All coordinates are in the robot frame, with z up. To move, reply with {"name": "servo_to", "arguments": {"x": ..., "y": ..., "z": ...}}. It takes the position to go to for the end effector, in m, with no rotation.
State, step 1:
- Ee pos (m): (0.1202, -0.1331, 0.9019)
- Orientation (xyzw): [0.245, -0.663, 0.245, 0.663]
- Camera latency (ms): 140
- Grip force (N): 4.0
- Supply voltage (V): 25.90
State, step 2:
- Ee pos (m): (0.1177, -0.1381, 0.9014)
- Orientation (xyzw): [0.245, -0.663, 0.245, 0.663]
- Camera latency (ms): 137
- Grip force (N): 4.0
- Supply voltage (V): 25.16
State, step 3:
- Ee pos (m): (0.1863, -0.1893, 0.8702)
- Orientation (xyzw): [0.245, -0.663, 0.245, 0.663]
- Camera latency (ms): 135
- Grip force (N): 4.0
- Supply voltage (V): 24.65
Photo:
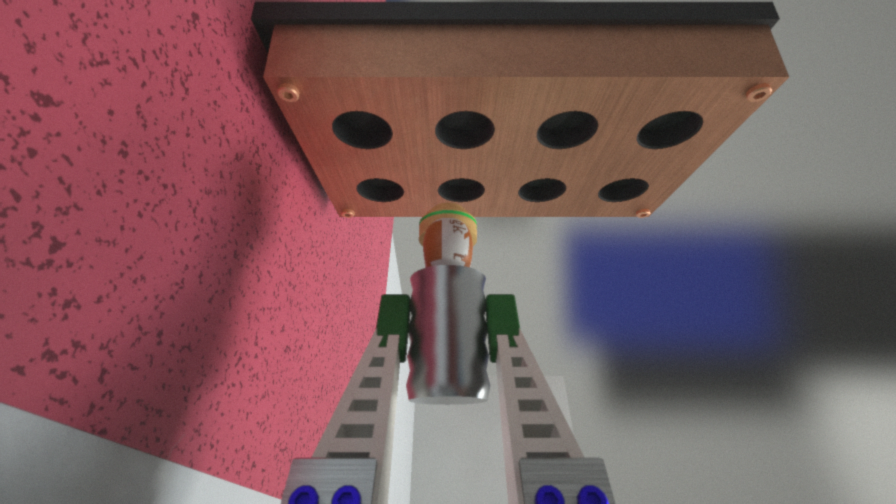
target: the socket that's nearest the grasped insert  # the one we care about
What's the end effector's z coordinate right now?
0.8702
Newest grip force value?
4.0 N
